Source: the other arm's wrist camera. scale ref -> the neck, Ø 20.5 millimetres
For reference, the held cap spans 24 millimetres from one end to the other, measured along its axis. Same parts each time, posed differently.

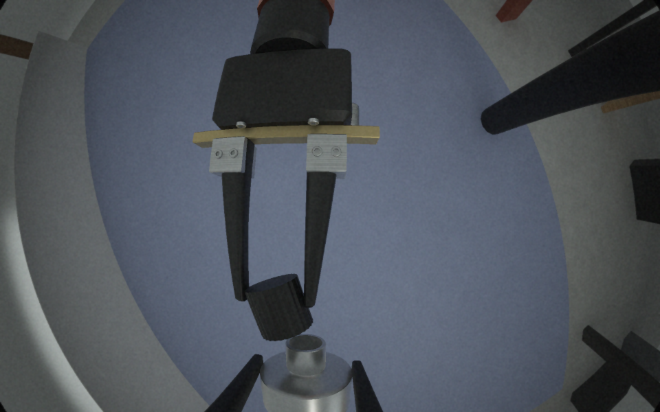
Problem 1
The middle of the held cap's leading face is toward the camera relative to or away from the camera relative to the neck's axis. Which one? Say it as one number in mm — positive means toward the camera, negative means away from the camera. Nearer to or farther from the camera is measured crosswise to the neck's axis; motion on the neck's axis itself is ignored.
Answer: 1.2
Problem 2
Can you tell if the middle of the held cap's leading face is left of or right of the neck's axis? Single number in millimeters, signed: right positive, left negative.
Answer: -8.9
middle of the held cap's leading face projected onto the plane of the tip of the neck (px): (287, 343)

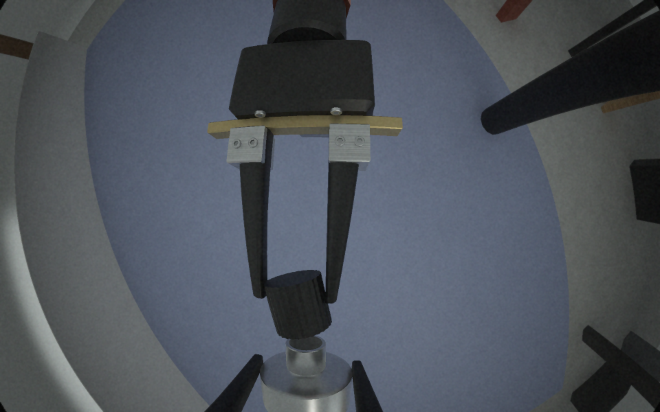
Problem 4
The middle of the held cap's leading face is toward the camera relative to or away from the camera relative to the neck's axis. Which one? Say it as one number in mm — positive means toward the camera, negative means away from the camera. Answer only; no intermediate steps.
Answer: 5.4
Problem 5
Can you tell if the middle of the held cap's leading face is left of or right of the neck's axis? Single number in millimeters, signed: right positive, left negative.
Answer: -0.6
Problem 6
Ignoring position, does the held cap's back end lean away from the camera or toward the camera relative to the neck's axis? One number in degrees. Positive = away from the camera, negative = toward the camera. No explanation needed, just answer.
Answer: -1
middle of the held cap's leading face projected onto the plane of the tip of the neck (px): (304, 347)

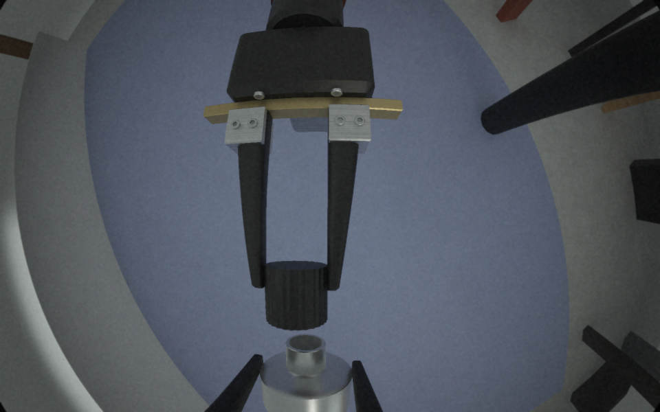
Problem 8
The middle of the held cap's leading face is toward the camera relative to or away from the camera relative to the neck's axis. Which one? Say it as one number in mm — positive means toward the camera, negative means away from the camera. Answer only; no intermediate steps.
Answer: 12.5
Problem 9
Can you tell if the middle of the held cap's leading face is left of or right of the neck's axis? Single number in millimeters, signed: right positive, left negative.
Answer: -4.1
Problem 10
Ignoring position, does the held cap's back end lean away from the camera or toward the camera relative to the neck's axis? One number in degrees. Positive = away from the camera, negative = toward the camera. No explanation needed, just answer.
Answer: 2
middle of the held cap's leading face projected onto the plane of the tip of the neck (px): (297, 354)

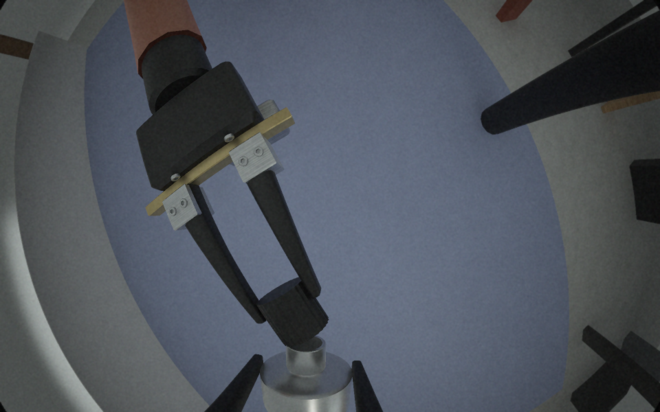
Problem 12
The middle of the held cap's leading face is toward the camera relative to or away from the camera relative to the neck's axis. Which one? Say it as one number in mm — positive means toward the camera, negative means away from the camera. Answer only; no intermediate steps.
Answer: -0.3
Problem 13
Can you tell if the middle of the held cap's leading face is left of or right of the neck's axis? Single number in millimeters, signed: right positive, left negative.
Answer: 0.0
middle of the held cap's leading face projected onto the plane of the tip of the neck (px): (305, 342)
